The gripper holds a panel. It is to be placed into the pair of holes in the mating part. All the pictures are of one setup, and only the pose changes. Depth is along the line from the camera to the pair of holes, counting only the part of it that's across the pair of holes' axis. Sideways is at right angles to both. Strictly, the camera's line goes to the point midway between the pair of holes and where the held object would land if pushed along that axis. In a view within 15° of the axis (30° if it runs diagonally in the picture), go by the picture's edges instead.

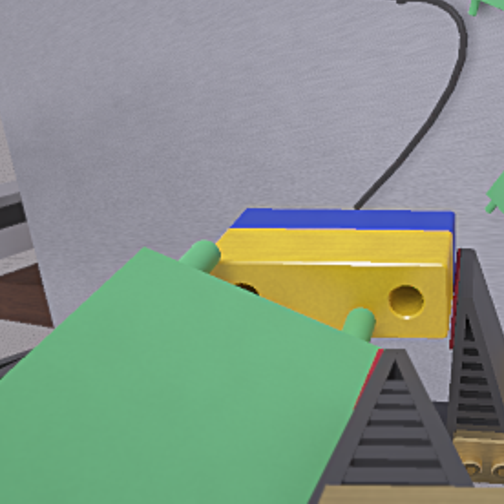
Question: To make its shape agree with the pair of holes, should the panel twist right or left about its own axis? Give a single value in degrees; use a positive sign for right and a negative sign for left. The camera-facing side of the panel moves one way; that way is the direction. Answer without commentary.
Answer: -26

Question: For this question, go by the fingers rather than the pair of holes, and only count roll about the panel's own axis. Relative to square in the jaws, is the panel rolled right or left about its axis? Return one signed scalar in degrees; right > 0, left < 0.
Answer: 26

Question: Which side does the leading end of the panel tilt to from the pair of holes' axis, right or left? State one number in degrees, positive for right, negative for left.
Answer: 0

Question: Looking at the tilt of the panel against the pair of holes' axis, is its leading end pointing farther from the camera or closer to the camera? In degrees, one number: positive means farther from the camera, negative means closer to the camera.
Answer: 0

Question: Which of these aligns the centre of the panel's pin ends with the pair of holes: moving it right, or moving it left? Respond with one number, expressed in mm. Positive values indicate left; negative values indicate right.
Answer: -8

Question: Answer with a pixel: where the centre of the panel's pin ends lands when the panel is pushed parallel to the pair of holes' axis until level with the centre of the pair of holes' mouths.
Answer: (287, 282)

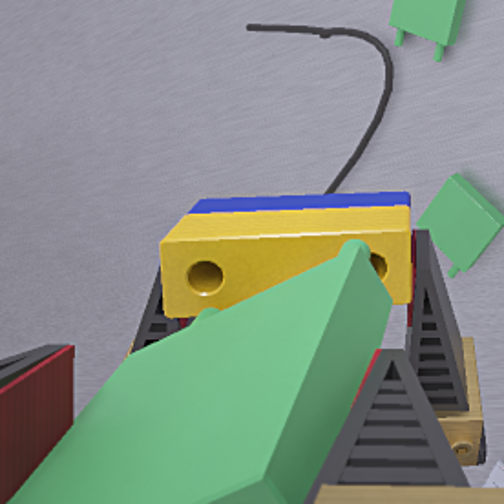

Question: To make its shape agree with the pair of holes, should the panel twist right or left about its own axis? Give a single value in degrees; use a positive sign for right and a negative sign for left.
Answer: 28

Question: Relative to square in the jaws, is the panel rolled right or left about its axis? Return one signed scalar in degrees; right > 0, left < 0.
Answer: -28

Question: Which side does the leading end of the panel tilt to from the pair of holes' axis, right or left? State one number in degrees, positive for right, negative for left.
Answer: 5

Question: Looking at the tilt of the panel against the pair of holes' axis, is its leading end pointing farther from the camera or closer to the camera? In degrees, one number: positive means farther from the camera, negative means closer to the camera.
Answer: -8

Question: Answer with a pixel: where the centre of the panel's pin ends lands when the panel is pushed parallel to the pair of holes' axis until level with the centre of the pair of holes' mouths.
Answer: (289, 273)

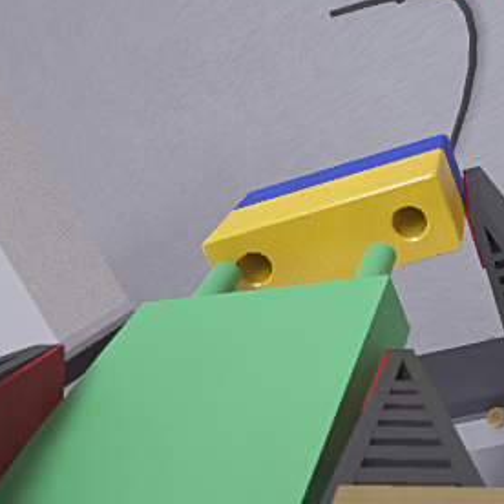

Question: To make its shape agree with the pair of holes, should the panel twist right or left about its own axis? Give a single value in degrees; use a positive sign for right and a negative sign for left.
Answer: -4

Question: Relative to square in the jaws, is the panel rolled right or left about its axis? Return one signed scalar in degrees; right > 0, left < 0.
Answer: -15

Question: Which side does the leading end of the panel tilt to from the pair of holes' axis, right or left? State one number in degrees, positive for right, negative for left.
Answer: 1

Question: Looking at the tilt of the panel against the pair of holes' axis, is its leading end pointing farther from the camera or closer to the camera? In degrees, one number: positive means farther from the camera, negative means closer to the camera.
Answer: -13

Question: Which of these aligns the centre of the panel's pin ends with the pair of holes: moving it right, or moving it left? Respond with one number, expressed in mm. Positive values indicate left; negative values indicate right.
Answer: -3

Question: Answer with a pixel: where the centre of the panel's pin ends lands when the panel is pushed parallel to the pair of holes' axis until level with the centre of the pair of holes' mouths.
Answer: (309, 253)

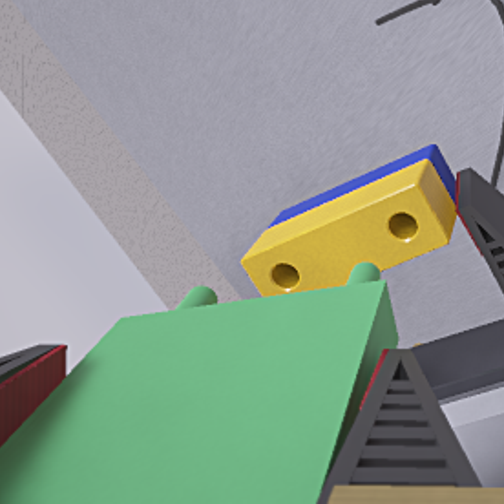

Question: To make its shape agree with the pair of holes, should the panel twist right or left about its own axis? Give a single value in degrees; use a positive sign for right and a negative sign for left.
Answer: -17

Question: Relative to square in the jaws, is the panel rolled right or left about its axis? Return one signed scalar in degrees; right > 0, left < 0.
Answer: -10

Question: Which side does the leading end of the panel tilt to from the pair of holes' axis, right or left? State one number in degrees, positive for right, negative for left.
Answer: -2

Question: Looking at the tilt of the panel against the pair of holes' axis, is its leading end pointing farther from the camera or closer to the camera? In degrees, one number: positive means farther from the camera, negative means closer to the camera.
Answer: 4

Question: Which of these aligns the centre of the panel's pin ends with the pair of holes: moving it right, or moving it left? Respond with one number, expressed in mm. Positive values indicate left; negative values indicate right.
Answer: -7

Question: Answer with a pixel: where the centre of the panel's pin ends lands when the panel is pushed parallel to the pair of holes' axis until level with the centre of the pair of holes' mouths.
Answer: (326, 223)

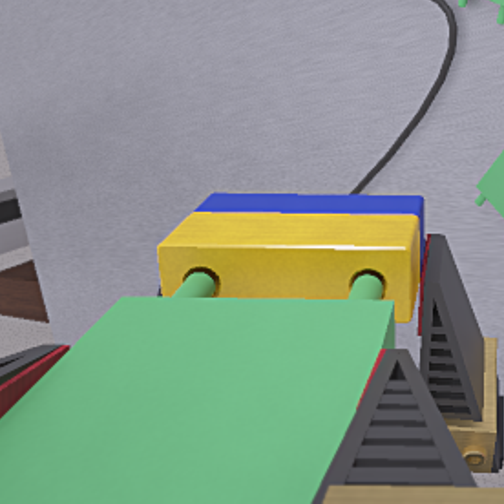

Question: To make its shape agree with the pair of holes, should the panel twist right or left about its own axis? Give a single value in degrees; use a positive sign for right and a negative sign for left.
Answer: 0

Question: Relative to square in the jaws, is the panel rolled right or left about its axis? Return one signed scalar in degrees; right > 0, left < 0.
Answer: 0

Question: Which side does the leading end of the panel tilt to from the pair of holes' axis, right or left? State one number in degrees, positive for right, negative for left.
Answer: 0

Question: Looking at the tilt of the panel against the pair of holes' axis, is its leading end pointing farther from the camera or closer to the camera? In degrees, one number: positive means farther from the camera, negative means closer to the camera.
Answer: 0

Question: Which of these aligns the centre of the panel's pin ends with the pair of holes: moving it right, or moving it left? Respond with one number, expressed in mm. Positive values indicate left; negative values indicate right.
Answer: 0

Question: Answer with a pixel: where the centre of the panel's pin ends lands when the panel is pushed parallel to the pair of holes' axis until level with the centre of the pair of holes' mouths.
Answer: (285, 285)

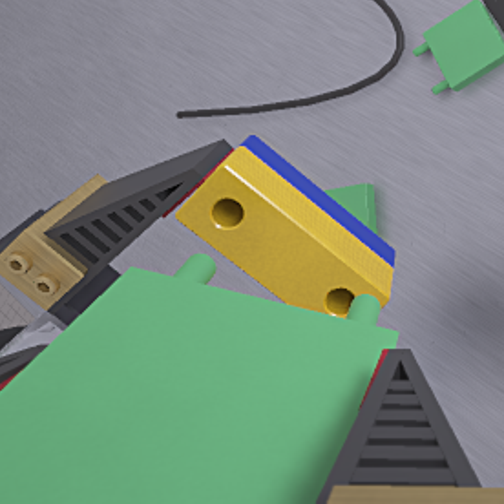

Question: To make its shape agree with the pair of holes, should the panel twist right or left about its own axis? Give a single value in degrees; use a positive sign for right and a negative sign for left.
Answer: 28

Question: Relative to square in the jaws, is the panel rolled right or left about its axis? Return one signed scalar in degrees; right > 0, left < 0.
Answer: 15

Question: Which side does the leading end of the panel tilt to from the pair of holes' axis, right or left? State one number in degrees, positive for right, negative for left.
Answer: 4

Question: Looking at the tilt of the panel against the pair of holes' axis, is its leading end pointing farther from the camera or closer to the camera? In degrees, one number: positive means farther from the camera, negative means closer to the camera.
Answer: -5

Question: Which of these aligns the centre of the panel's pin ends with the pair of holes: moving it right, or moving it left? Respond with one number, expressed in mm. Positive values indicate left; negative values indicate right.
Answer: 2

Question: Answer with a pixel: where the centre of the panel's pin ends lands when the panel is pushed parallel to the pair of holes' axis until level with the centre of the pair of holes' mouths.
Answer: (304, 241)

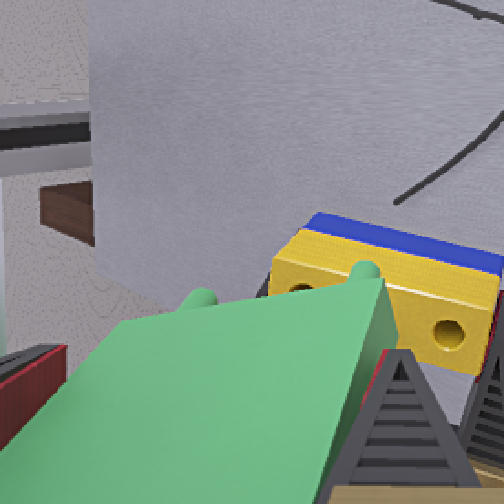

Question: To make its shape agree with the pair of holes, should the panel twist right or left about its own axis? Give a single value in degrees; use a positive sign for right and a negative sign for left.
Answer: 21

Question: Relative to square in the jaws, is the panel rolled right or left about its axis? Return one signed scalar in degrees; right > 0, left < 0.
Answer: -11

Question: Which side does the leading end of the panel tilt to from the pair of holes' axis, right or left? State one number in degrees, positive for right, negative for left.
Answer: -7

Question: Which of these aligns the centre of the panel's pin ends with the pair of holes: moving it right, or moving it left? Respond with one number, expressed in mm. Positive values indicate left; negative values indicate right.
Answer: -18

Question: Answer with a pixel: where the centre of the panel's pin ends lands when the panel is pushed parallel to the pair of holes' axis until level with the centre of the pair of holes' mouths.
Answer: (311, 254)

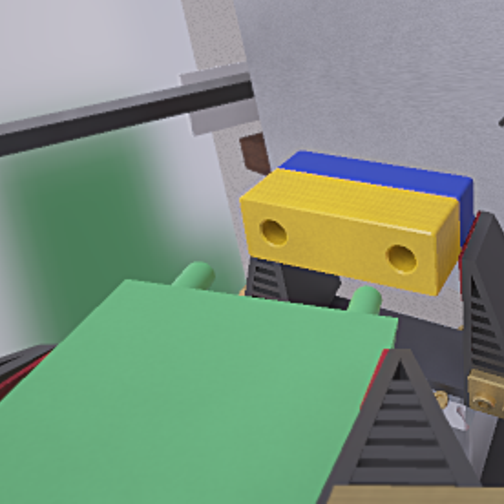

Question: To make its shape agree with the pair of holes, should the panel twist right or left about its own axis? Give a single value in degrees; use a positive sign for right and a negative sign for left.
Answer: -8

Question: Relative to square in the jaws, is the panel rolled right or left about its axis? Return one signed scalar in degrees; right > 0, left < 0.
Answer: 8

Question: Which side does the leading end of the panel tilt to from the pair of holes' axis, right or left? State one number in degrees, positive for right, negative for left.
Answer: -8

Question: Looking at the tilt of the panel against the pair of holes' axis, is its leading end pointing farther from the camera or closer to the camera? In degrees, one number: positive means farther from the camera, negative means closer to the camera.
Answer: 17

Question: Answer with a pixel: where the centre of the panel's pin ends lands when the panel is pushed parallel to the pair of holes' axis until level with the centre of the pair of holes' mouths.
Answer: (336, 230)
